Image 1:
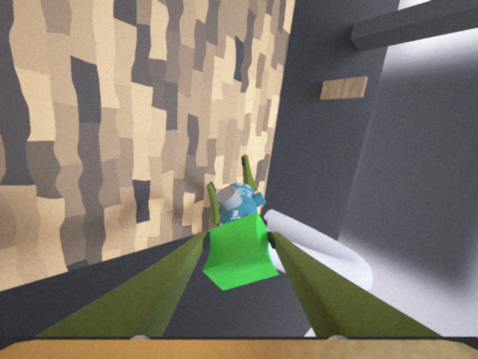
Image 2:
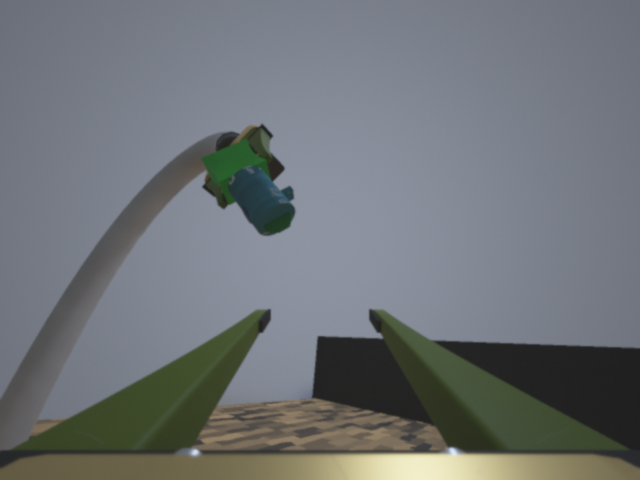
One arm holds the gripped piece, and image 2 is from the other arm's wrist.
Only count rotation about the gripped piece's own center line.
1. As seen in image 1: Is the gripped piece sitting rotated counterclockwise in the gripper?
yes

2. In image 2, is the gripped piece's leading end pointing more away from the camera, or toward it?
toward

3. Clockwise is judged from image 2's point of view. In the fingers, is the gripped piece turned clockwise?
yes
